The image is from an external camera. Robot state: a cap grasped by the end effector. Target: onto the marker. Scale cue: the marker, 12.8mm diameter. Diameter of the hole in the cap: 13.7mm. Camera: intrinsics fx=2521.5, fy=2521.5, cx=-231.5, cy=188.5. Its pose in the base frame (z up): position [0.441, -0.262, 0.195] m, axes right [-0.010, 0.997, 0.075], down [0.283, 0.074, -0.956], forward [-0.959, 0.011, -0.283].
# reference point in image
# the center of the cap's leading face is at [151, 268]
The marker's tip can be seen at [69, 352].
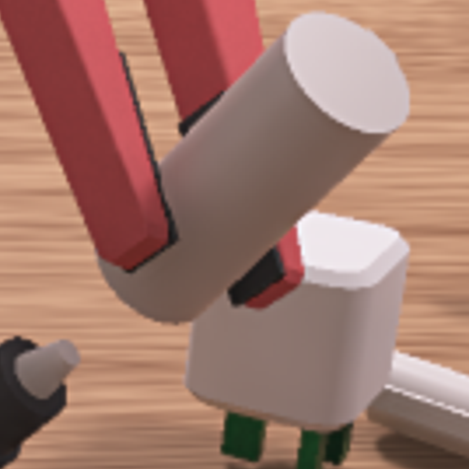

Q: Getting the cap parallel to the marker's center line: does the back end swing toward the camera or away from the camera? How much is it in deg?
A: 11° away
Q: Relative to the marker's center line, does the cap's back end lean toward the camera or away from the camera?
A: toward
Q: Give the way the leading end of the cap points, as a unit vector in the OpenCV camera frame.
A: [-0.42, 0.55, 0.72]
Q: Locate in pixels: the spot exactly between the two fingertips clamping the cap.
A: [206, 274]
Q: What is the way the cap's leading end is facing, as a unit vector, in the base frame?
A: [-0.53, -0.37, -0.76]
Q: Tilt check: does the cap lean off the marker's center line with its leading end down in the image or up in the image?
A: down
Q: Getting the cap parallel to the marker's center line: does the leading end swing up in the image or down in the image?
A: up
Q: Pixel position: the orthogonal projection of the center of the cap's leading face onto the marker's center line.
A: [158, 291]
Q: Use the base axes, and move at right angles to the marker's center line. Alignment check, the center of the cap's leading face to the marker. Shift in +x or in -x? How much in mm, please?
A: 2.4 mm +x
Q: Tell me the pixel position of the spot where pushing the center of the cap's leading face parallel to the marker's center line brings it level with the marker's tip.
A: [63, 329]
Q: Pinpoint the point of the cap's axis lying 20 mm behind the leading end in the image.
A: [242, 177]
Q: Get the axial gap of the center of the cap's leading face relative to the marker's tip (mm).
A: 15.8
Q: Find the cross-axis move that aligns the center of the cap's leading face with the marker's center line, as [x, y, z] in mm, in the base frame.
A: [2.4, 0.7, -2.1]
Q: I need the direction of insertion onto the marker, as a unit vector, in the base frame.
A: [-0.43, -0.57, -0.70]
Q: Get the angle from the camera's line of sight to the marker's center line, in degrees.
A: 56
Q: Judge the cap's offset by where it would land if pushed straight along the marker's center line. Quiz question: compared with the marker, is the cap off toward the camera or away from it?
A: Away from it
